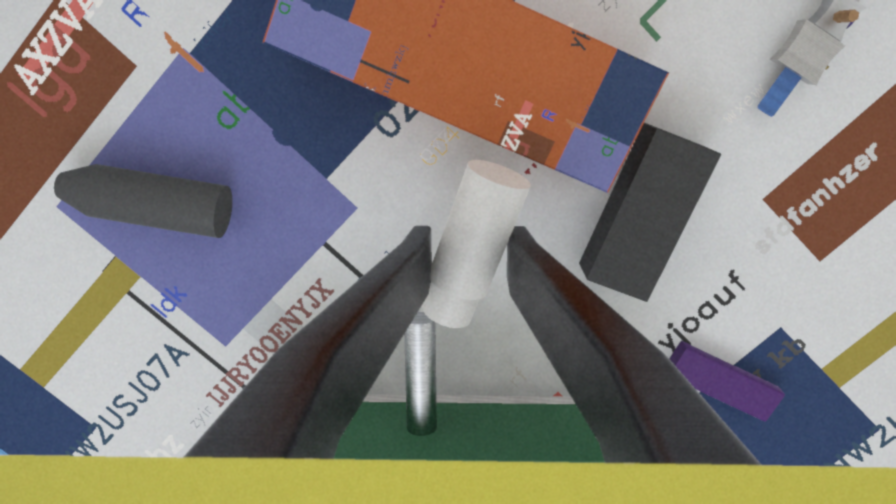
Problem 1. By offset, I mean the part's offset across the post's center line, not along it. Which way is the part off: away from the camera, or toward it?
toward

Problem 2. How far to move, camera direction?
3 mm away from the camera.

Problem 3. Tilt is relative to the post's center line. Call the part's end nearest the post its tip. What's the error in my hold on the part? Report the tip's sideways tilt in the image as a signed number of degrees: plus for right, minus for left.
-19°

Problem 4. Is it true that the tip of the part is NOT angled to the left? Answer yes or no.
no

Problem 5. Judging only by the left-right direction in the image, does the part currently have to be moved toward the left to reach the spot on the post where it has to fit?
Yes

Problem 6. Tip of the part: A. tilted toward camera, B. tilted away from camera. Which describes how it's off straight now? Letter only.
B

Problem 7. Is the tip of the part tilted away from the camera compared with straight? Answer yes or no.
yes

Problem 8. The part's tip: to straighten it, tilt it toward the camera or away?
Toward, by 8°.
